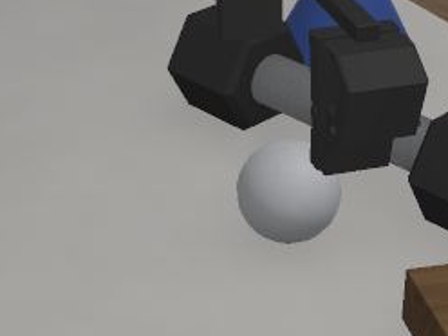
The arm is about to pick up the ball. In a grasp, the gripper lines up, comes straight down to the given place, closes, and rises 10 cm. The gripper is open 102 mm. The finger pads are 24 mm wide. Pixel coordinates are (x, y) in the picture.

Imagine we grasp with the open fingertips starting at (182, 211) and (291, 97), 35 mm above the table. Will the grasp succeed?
No
